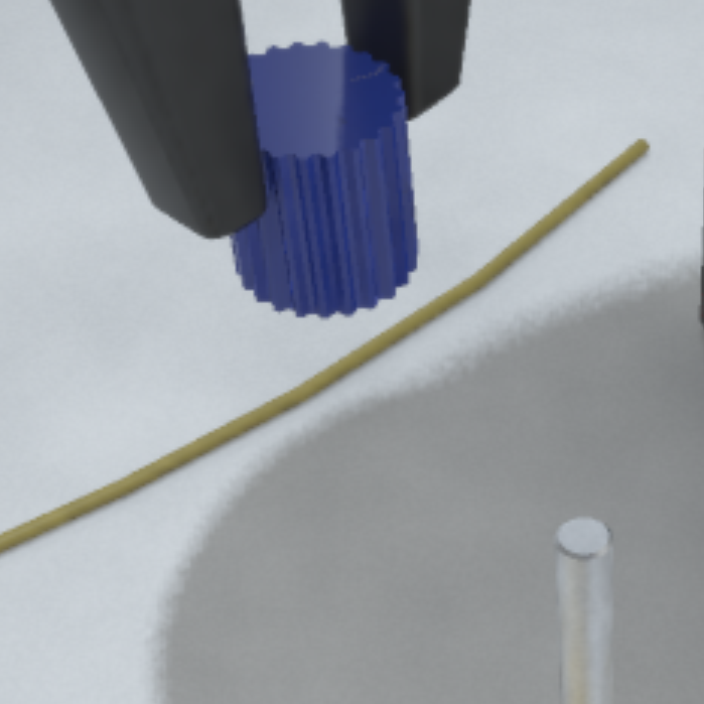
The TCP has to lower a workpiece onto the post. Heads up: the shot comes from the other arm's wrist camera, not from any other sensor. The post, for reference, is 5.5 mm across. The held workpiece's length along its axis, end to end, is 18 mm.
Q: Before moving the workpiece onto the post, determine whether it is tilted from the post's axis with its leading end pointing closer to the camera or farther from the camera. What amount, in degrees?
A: 0 degrees
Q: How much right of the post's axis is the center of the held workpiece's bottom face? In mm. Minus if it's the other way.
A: -21.9
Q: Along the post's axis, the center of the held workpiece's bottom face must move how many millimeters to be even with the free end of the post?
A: 15.1 mm
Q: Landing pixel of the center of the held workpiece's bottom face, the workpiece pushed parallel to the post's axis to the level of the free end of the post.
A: [343, 377]
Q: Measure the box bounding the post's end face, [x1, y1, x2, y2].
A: [558, 517, 608, 554]
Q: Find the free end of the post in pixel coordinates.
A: [583, 535]
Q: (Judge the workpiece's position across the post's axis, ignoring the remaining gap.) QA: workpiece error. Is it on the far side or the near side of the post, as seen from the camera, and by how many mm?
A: Far side, 23.9 mm
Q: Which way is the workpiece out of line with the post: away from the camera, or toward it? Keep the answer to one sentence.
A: It is out of line away from the camera.
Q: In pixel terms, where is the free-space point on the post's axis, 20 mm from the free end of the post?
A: [581, 378]
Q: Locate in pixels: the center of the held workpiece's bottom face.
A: [327, 258]
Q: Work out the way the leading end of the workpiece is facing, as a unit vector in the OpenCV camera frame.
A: [-0.04, 0.63, 0.78]
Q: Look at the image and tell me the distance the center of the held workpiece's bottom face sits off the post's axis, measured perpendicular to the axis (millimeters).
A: 32.4 mm
